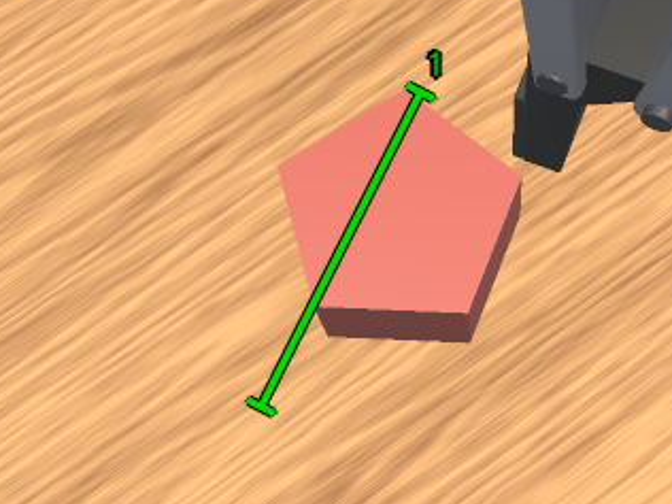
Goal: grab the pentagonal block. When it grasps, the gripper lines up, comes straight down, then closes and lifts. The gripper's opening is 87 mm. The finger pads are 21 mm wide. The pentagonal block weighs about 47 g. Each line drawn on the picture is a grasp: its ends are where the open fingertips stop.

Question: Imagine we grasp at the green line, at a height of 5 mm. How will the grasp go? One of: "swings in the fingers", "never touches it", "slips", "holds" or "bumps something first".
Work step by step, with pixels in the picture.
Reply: Open fingertips: (261, 406) and (420, 92)
Way in: clear.
The fingers overlap it by 21 mm from their tips.
Width at the pads: 54 mm
Once gripped, the pads press on it head-on.
Weight: about 47 g
Center of mass: (401, 228), 13 mm horizontally from the middle of where it's gripped
The pads can hold that.
Answer: holds
